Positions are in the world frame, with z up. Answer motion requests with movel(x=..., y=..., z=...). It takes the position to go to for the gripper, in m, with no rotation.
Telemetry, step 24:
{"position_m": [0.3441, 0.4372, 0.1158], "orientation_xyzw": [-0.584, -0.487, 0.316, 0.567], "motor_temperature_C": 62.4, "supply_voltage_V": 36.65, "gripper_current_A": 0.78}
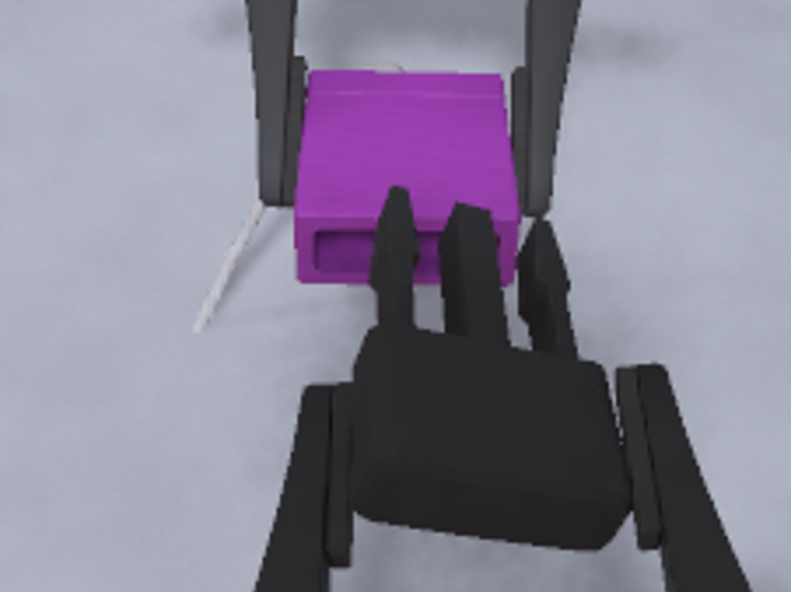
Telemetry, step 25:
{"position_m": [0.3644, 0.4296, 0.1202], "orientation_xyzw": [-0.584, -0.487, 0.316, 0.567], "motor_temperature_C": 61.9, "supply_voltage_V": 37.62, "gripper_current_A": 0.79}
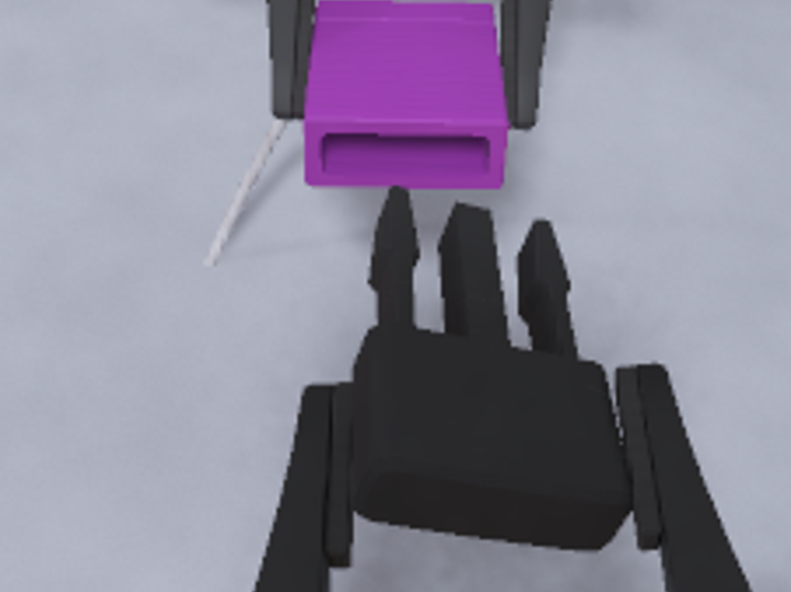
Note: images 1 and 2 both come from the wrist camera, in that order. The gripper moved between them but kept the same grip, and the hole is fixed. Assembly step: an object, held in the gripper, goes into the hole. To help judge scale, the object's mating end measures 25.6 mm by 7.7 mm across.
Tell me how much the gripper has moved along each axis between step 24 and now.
[0.0203, -0.0076, 0.0044]
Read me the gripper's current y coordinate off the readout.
0.4296 m
